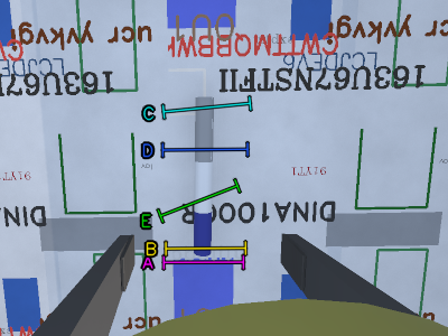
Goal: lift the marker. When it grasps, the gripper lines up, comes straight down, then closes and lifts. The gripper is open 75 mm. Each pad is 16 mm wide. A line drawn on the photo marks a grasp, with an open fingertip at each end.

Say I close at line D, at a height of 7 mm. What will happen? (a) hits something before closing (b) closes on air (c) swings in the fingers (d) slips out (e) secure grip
e
